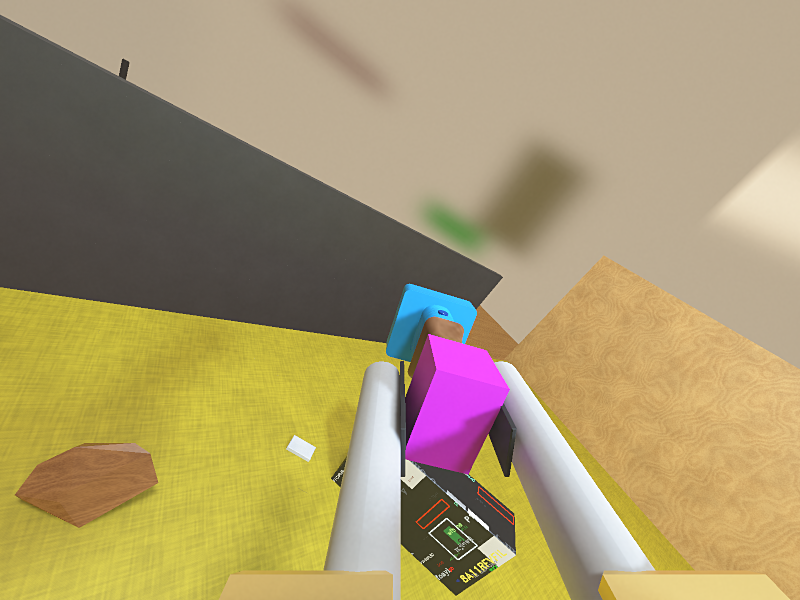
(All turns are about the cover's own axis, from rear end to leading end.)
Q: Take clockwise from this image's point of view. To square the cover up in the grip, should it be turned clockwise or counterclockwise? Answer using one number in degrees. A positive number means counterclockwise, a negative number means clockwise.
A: +17
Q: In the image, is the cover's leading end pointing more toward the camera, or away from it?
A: Away
